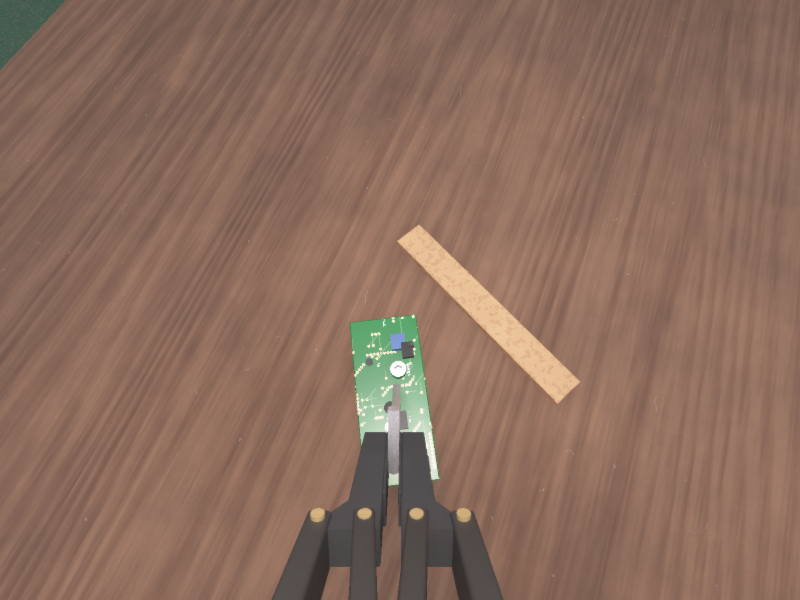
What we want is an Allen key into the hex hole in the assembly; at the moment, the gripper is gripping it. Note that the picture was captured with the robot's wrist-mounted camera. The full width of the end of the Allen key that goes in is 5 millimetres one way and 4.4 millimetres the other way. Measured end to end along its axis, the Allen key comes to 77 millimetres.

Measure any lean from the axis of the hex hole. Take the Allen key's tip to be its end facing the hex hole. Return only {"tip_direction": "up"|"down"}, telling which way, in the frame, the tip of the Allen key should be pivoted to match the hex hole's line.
{"tip_direction": "down"}

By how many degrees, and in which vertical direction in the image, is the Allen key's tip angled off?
37° up

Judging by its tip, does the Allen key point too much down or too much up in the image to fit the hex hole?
up

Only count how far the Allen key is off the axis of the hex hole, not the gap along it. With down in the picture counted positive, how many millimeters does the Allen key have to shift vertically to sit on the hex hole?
-13 mm

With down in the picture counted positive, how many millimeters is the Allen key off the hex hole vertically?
13 mm

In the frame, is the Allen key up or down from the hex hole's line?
It's down from the line in the frame.
